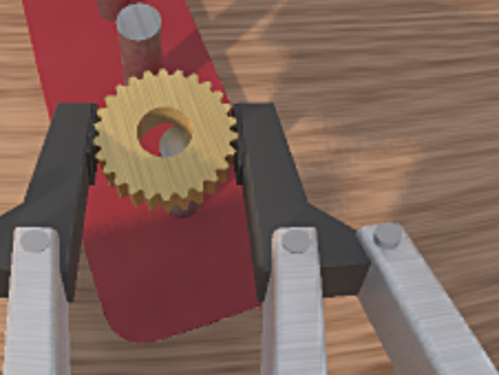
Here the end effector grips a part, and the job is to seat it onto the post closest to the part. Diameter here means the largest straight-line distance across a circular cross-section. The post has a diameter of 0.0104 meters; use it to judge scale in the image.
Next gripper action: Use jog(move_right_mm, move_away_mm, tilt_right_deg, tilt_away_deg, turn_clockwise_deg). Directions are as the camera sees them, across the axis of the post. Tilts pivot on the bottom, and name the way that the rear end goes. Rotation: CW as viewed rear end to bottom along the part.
jog(3.8, 0.7, 2, 0, 0)
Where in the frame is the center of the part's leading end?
[166, 147]
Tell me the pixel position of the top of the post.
[185, 145]
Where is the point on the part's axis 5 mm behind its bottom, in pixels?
[165, 137]
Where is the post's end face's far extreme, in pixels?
[185, 123]
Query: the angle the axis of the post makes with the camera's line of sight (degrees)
23
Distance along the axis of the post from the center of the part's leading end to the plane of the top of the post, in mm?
0.7 mm
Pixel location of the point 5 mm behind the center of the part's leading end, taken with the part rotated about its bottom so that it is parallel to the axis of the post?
[166, 137]
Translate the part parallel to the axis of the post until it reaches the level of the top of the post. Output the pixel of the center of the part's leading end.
[166, 148]
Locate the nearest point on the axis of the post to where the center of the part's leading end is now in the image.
[185, 144]
